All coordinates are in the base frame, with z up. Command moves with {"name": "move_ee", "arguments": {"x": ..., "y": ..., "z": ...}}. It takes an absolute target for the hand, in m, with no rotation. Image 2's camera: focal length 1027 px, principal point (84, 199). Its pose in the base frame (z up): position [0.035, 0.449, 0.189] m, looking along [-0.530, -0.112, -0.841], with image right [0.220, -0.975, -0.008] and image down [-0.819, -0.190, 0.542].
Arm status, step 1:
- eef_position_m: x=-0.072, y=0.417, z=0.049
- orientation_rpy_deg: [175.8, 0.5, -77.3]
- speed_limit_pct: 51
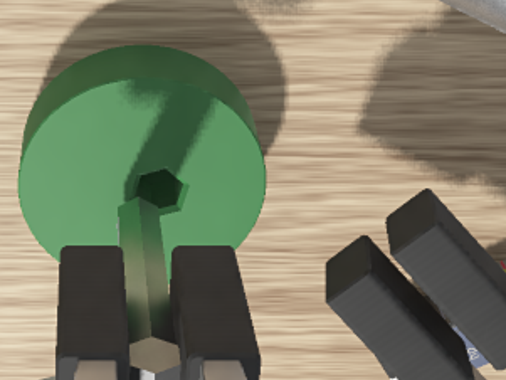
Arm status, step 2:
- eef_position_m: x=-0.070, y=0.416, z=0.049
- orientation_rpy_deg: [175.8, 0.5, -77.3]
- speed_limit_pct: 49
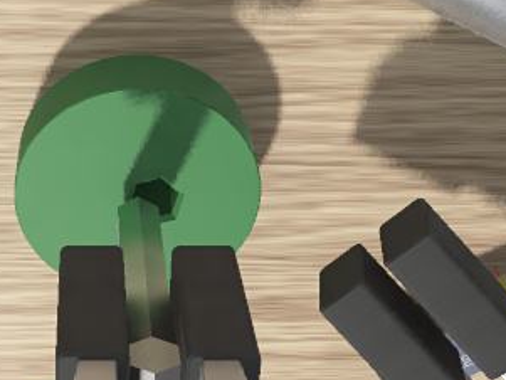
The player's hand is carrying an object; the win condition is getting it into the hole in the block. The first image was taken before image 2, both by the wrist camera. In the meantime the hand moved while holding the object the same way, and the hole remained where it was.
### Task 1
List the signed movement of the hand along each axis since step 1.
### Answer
x=0.002, y=-0.001, z=0.000
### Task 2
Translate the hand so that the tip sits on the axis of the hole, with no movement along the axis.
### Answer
{"name": "move_ee", "arguments": {"x": -0.068, "y": 0.413, "z": 0.049}}
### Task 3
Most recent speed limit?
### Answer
49%
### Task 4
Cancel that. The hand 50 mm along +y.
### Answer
{"name": "move_ee", "arguments": {"x": -0.070, "y": 0.466, "z": 0.049}}
